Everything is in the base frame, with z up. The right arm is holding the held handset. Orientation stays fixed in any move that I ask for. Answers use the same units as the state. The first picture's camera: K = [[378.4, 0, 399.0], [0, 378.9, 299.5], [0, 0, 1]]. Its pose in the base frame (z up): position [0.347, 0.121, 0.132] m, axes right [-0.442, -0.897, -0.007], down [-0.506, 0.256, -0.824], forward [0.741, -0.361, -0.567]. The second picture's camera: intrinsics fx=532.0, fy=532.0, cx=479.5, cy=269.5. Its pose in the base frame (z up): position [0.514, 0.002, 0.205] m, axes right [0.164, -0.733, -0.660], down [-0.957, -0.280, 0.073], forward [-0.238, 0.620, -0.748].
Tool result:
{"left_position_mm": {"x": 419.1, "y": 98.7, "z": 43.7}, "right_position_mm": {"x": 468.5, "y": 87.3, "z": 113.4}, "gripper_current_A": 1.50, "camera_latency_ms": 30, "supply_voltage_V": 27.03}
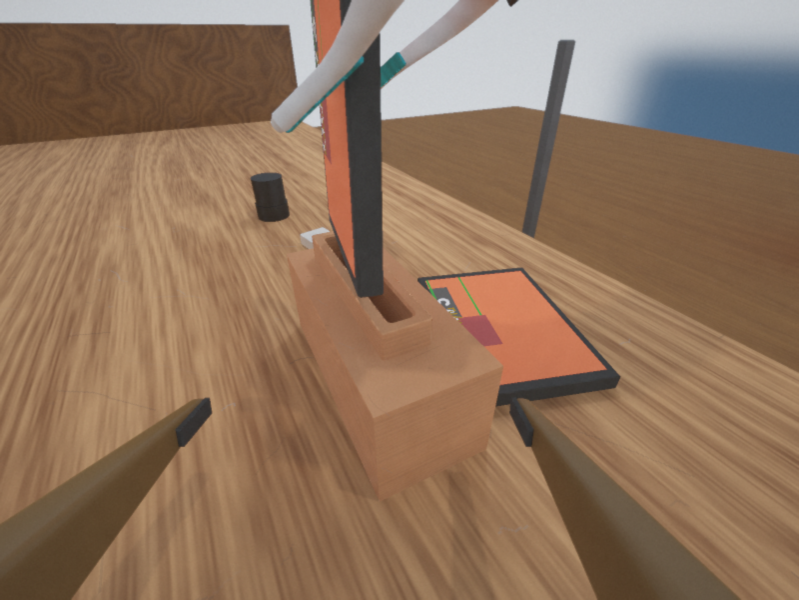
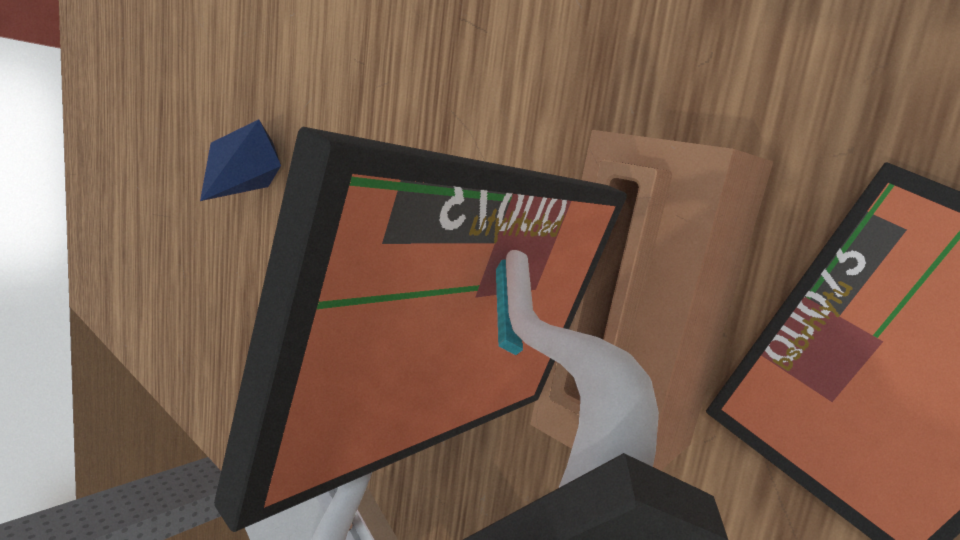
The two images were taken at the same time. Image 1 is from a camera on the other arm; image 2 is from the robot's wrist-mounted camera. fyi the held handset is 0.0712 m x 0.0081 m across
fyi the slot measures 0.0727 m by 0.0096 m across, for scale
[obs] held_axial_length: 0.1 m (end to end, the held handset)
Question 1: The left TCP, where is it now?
{"x": 419.1, "y": 98.7, "z": 43.7}

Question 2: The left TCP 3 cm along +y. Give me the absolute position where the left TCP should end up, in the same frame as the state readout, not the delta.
{"x": 419.1, "y": 128.7, "z": 43.7}

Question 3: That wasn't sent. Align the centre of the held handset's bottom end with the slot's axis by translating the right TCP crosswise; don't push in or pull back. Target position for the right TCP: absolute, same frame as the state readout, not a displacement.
{"x": 469.8, "y": 83.3, "z": 113.4}
